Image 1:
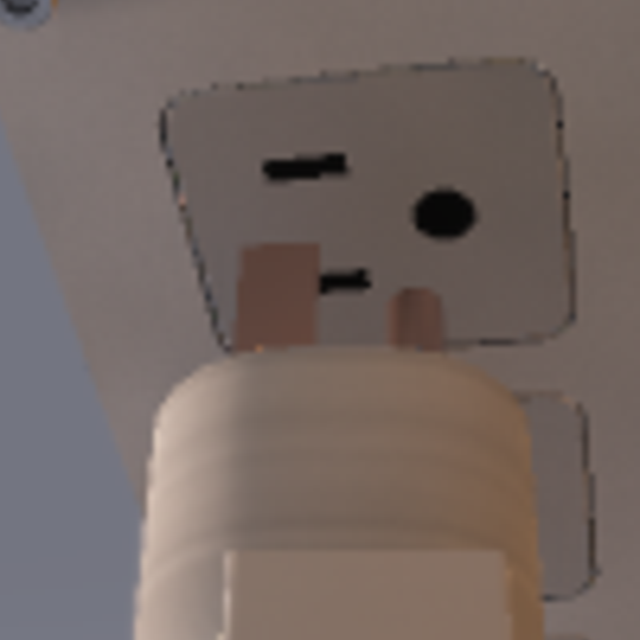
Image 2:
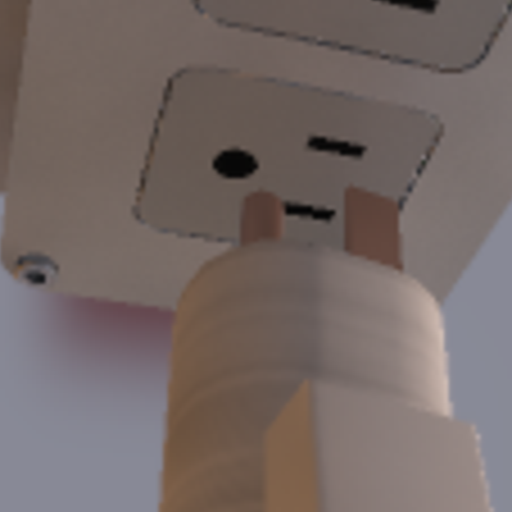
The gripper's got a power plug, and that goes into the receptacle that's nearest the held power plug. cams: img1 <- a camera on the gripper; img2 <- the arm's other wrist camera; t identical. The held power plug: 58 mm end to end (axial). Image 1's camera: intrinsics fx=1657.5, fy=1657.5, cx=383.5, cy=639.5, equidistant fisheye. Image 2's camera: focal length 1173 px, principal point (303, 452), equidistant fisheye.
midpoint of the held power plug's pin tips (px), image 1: (344, 303)
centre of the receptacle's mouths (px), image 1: (376, 221)
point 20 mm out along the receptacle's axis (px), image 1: (366, 377)
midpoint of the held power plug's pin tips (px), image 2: (307, 216)
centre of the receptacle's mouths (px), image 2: (281, 172)
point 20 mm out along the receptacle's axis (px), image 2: (280, 305)
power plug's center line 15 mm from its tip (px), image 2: (308, 314)
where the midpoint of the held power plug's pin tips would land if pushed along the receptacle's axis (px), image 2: (307, 165)
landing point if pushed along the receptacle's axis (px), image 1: (349, 243)
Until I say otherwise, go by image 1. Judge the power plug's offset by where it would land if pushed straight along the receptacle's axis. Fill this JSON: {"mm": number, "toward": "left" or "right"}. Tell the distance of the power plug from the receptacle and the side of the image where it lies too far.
{"mm": 2.2, "toward": "left"}
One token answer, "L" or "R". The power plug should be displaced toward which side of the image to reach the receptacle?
R
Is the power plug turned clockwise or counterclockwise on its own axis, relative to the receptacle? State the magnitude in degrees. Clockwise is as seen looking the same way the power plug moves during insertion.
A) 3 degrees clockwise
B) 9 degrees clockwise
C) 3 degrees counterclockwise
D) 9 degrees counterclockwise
B
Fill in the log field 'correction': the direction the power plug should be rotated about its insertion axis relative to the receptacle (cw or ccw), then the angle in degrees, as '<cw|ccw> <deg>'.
ccw 9
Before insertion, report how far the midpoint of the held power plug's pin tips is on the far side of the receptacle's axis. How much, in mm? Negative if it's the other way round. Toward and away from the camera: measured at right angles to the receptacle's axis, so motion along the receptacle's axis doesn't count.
2.7
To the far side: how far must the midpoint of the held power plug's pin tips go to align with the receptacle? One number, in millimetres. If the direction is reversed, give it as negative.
-2.7
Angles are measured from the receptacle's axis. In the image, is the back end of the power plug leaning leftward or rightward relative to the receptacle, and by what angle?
Rightward, 2°
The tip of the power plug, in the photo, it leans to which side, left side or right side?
left
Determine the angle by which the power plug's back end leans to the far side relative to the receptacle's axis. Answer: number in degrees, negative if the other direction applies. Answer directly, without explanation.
5
